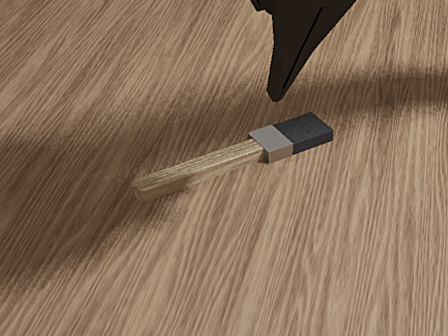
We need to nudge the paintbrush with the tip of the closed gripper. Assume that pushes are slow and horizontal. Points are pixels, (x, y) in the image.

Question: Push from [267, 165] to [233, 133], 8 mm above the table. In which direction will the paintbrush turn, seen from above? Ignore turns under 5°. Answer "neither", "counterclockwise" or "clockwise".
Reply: counterclockwise
